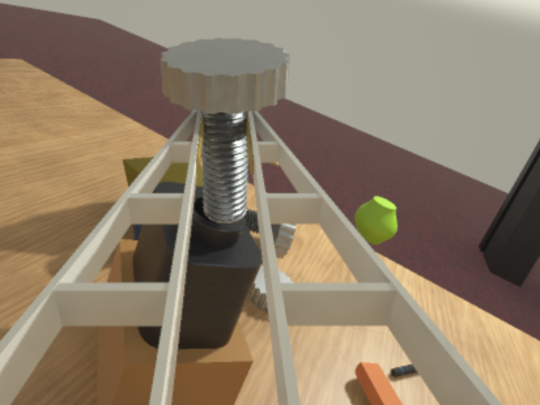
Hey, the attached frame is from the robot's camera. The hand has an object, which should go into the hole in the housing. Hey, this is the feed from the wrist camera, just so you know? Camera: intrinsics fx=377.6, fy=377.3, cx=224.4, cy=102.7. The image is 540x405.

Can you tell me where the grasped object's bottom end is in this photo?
[225, 209]

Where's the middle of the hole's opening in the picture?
[214, 209]

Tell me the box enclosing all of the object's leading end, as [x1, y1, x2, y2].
[205, 197, 244, 223]

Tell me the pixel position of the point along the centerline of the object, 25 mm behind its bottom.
[225, 163]

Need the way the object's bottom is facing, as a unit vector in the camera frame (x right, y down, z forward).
[0.00, 0.91, 0.41]

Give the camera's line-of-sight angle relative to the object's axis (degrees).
50°

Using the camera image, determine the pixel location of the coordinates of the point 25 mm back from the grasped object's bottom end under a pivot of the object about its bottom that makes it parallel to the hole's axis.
[243, 161]

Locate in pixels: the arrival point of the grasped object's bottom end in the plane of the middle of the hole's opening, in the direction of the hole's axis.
[221, 218]

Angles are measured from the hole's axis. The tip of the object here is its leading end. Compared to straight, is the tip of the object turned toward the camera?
No

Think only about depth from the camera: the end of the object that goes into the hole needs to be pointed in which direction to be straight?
Toward the camera

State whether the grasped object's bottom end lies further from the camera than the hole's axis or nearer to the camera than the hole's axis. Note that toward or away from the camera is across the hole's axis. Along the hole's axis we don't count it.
nearer

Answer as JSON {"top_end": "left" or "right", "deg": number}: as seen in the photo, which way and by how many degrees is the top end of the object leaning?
{"top_end": "left", "deg": 16}

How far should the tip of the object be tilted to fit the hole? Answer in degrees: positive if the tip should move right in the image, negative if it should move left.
-16°

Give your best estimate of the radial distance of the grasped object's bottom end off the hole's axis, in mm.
6.5 mm
